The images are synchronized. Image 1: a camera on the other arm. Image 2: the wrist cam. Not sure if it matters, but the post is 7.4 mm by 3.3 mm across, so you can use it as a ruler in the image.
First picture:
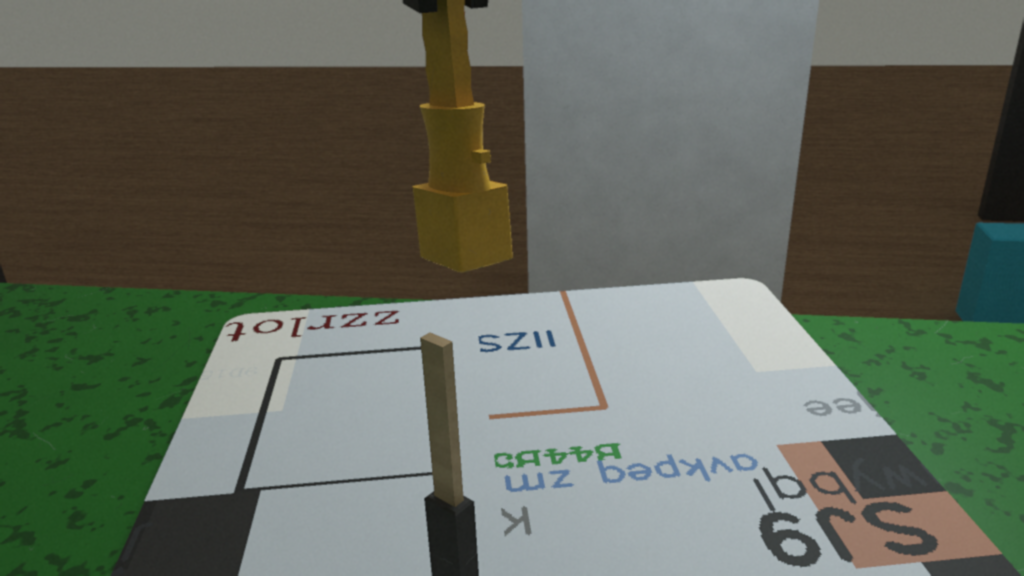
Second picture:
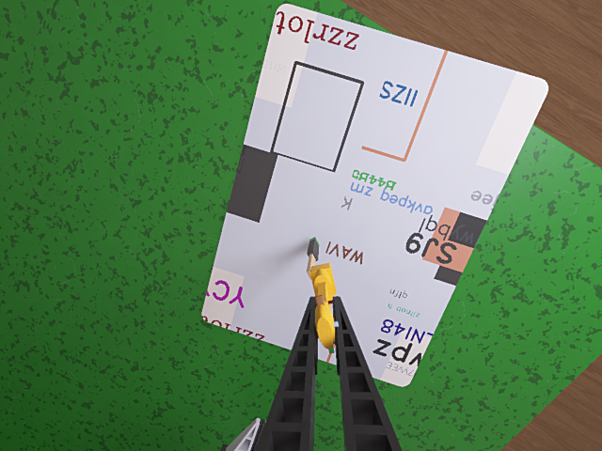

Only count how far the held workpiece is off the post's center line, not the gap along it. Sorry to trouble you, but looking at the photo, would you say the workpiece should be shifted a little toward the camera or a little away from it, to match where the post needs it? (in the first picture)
toward

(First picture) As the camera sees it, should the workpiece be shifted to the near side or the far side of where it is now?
the near side

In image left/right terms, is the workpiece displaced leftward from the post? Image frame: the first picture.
No

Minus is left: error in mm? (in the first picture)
8.2 mm

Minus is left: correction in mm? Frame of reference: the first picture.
-8.2 mm

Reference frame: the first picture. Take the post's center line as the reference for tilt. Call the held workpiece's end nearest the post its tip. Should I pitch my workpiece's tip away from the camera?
Yes.

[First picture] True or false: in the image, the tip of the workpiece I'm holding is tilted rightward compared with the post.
True
